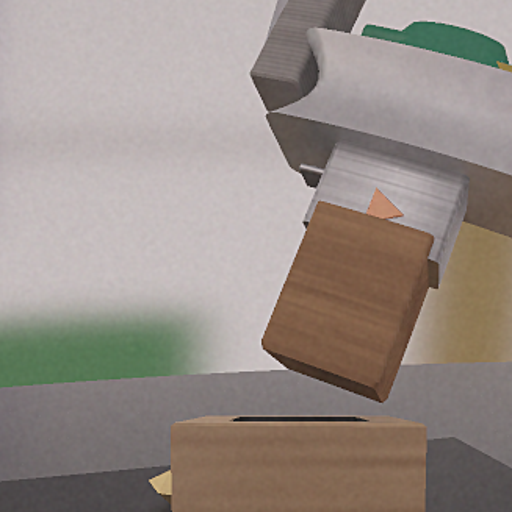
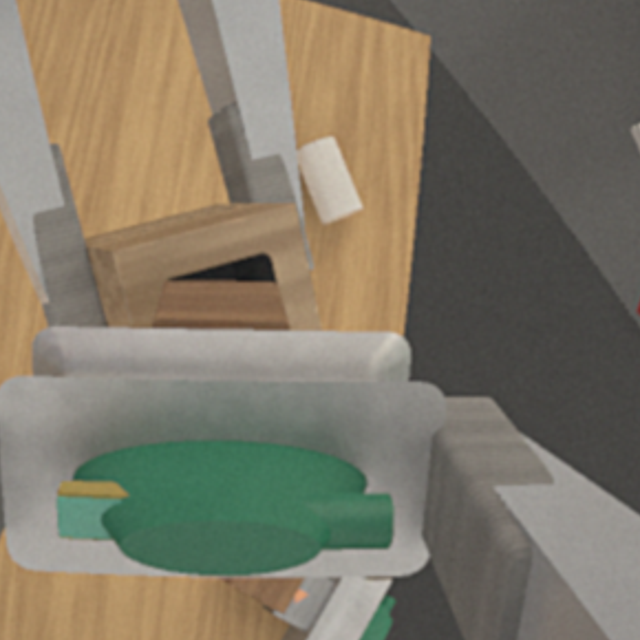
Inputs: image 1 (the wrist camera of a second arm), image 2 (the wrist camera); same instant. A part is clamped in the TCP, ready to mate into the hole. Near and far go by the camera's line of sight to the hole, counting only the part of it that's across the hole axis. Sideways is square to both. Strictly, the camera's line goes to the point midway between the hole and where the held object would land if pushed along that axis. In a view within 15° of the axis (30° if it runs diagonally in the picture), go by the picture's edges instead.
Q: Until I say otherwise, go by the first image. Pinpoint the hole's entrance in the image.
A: (298, 418)
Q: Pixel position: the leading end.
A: (326, 377)
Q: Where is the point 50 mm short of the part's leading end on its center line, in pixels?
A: (430, 106)
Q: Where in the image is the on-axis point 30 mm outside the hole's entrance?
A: (298, 224)
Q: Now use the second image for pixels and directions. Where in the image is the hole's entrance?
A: (229, 322)
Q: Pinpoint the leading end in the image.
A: (220, 336)
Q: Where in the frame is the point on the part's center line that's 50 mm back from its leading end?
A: (220, 468)
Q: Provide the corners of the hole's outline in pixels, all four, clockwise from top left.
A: (160, 280), (270, 250), (294, 361), (188, 395)
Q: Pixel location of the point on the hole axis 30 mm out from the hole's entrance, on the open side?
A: (307, 349)
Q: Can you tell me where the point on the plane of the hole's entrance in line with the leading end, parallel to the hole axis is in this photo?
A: (206, 331)
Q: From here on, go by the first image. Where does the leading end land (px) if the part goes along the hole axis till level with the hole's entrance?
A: (325, 418)
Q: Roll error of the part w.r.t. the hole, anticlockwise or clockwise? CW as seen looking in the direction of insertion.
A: clockwise
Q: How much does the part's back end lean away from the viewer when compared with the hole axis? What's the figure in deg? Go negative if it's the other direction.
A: 4
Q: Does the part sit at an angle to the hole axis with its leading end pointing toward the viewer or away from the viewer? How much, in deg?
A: toward, 4 degrees
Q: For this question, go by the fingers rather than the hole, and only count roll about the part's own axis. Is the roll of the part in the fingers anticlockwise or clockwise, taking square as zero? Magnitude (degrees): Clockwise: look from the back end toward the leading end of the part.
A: 0 degrees
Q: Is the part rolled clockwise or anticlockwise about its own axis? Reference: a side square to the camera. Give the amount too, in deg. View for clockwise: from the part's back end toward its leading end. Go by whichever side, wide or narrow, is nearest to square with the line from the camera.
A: clockwise, 12 degrees
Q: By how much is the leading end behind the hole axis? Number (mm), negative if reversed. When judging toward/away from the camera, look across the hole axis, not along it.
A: 0.4
